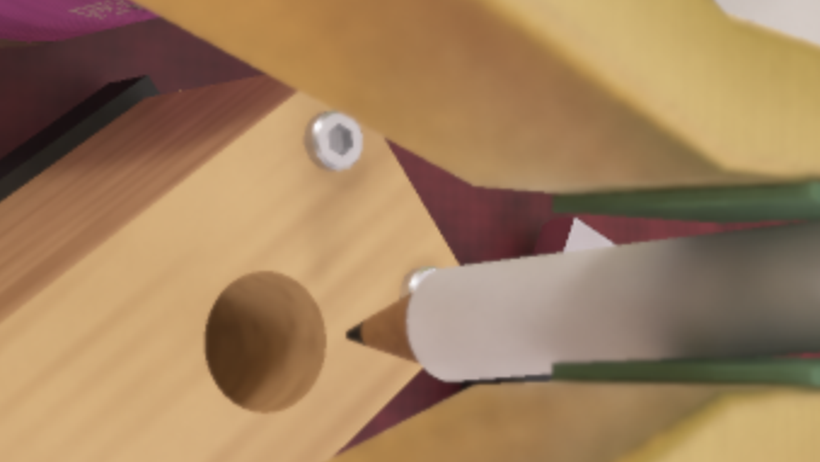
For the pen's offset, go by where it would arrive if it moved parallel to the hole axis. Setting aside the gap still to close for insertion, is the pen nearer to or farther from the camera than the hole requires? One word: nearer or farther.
farther
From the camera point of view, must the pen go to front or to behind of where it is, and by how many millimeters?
To front, 4.3 mm
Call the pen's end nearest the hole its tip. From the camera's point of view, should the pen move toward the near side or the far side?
Toward the near side.
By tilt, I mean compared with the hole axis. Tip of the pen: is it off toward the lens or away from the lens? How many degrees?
Toward the lens, 2°
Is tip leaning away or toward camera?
toward
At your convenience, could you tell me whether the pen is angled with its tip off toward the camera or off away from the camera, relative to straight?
Toward
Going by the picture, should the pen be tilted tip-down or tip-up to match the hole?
tip-up
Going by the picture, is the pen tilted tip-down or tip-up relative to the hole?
tip-down
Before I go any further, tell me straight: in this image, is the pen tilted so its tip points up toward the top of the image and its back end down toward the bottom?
No
